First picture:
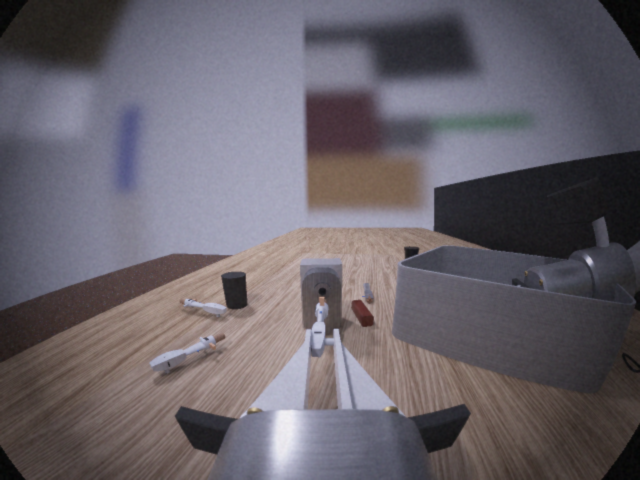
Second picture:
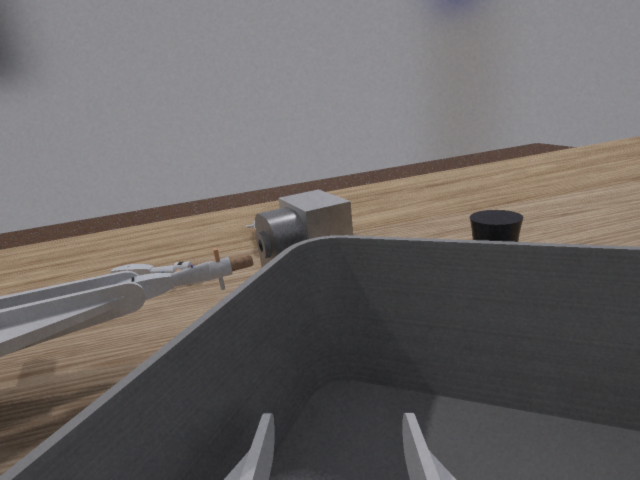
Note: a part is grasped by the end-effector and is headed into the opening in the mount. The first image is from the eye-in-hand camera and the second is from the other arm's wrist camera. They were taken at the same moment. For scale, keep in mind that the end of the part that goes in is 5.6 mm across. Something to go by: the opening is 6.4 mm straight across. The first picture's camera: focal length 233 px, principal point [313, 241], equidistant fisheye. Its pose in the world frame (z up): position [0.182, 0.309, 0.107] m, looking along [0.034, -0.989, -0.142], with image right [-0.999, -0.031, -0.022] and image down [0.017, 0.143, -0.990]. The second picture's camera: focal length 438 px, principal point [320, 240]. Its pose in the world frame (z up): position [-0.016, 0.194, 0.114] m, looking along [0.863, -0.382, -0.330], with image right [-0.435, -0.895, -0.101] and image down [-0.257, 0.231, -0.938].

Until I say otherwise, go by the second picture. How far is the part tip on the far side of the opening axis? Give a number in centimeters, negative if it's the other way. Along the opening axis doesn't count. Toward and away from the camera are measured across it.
0.18

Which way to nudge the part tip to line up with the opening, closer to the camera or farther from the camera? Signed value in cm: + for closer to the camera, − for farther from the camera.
0.18

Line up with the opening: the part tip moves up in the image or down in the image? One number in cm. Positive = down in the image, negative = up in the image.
-0.60

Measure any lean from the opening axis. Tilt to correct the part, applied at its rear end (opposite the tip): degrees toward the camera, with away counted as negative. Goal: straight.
3°

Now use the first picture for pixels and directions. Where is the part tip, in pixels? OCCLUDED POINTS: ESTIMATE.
[323, 301]

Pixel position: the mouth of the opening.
[322, 291]

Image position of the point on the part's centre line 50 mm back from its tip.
[318, 336]

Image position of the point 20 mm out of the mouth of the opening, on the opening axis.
[322, 301]

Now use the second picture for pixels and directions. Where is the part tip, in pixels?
[252, 260]

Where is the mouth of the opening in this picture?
[260, 245]

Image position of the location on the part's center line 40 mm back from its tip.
[167, 281]

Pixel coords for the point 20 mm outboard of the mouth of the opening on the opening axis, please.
[220, 255]

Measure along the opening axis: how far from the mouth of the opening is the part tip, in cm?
0.55 cm

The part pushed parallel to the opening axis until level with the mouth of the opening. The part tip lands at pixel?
[262, 257]

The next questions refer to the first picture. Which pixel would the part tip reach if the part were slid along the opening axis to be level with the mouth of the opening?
[323, 298]

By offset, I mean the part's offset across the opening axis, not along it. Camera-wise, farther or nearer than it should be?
Farther

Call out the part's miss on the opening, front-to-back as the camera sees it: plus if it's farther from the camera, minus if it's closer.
+6.2 mm
